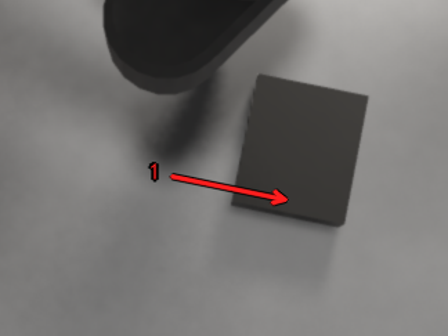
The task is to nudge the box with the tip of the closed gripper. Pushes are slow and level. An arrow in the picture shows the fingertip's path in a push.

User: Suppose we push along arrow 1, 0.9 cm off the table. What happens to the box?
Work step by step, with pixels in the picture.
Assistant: The push goes from (172, 176) to (284, 199).
In the picture, it goes mostly right.
The center of mass is at (298, 151).
The push's line passes below the center of mass.
Pushing right, below the center of mass, turns it counterclockwise.
Answer: It slides, and turns counterclockwise by about 30° (seen from above).
